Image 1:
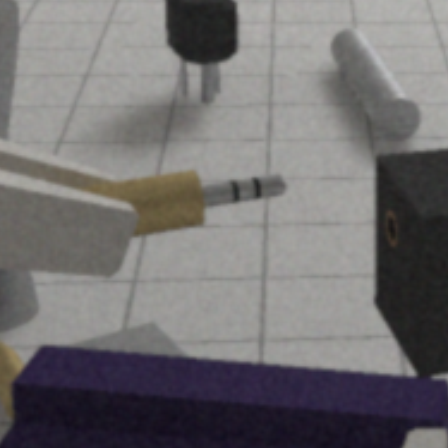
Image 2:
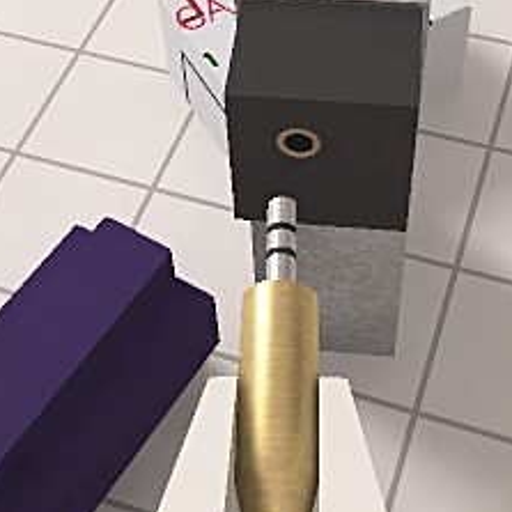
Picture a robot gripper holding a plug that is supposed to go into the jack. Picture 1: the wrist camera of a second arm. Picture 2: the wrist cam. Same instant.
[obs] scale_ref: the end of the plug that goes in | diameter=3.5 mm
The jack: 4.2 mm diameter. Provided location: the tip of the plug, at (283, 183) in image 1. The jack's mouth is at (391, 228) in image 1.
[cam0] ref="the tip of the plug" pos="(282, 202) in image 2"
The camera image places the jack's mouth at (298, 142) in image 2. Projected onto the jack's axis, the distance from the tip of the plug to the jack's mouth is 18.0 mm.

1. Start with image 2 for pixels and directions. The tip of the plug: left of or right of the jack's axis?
left
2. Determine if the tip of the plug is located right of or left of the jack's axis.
left
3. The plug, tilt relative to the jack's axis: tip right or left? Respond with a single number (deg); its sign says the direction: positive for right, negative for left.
-5
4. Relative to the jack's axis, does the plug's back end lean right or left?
right
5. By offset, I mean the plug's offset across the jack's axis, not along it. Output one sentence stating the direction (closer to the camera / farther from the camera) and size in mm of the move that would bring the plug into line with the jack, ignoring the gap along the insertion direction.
Move it 9.9 mm farther from the camera.
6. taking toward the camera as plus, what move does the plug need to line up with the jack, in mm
-9.9 mm
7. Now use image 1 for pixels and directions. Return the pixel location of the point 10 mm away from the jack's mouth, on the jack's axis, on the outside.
(333, 235)
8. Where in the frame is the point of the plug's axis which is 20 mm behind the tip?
(159, 203)
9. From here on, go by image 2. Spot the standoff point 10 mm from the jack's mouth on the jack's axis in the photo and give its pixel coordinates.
(291, 199)
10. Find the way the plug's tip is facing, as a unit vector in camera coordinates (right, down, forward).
[0.03, -0.77, 0.64]
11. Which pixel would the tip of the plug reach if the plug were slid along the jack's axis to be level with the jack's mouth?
(296, 95)
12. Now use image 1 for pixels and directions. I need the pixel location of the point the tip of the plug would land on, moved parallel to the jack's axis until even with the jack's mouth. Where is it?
(392, 172)
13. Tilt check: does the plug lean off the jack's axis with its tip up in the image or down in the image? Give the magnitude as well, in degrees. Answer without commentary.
up, 3 degrees
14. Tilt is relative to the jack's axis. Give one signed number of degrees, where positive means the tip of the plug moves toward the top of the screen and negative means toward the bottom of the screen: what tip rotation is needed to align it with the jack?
-3
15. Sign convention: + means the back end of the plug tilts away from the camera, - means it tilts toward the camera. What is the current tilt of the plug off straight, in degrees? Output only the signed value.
-4
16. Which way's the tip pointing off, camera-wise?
Away from the camera.
